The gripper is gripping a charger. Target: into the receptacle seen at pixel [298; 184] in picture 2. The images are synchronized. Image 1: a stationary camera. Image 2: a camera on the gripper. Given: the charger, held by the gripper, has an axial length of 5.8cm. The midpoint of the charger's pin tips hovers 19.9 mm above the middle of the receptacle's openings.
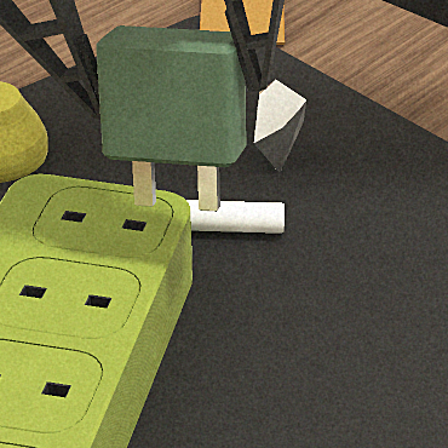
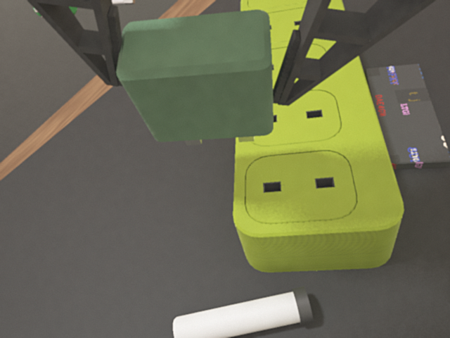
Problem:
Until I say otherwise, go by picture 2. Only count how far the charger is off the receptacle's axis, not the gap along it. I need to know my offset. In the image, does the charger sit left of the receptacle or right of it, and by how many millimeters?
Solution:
Left of it, 28 mm
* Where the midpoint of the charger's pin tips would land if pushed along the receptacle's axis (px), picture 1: (178, 253)

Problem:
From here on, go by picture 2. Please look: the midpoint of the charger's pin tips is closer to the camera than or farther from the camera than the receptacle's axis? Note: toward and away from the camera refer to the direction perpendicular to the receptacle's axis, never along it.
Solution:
Farther

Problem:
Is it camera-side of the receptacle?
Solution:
No.
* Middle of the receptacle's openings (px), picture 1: (103, 220)
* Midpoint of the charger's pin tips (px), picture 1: (177, 207)
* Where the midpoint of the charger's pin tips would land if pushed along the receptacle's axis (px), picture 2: (229, 169)
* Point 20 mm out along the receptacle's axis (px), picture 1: (100, 174)

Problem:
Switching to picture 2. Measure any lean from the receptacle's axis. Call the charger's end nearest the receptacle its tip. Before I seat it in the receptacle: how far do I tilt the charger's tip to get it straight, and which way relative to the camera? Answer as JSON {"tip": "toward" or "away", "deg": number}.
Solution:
{"tip": "toward", "deg": 15}

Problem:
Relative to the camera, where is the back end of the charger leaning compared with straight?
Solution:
Toward the camera
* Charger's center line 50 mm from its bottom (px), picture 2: (197, 58)
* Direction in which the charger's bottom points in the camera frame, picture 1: [-0.02, 0.91, 0.42]
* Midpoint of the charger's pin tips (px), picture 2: (220, 139)
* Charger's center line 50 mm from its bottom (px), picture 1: (172, 60)

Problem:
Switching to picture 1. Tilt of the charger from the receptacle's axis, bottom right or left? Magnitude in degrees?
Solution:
0°
